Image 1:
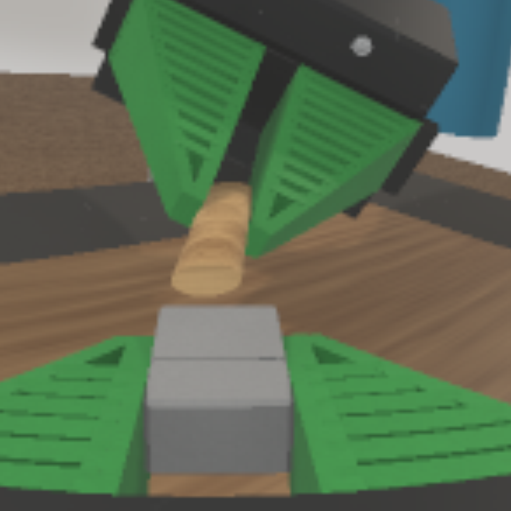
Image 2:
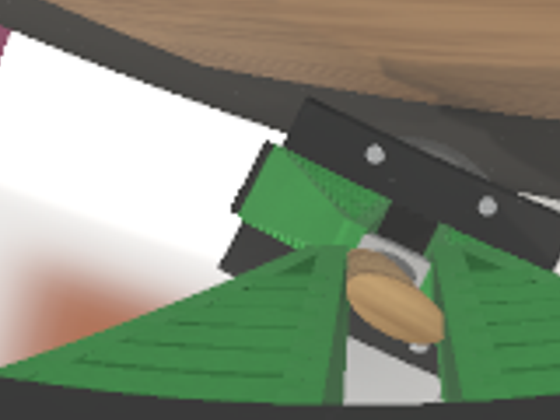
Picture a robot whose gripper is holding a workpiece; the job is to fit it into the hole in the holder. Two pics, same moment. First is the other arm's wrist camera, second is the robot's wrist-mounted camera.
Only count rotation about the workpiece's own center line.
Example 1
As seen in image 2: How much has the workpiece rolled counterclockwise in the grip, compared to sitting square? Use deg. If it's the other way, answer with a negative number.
-31.7

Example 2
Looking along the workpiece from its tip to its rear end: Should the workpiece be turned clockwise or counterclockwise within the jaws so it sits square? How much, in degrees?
clockwise, 31.7°

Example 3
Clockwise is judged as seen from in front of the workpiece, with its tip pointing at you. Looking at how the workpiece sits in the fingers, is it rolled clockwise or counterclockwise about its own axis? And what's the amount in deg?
counterclockwise, 31.7°

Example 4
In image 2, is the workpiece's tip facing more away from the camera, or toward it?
away

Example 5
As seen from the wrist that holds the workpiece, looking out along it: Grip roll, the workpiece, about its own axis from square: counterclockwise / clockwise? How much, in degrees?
clockwise, 31.7°
